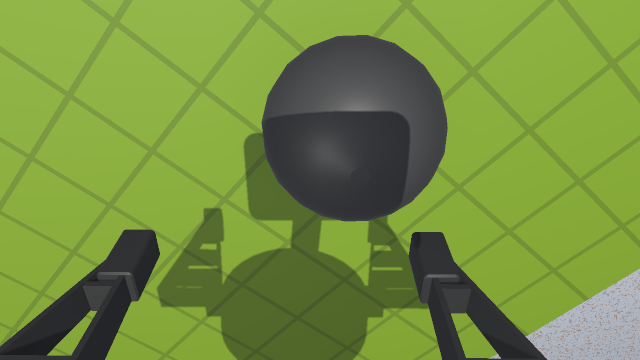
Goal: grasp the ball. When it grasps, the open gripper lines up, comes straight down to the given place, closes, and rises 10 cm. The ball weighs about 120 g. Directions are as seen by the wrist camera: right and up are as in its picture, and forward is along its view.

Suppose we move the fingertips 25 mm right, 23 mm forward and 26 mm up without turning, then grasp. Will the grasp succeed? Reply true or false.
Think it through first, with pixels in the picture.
Open fingertips: (251, 161) and (466, 163)
Their height above the table: 62 mm
Way in: clear.
The fingers overlap it by 11 mm from their tips.
They meet a corner or a slope.
That's too steep for friction to hold.
Answer: false

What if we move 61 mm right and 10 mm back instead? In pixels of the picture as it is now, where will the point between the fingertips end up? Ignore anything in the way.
(495, 249)

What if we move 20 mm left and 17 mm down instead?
(217, 298)

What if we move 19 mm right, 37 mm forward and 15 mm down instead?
(341, 267)

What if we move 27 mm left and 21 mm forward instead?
(213, 235)

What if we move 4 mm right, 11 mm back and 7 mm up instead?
(294, 224)

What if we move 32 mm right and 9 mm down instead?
(390, 272)

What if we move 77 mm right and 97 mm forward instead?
(445, 217)
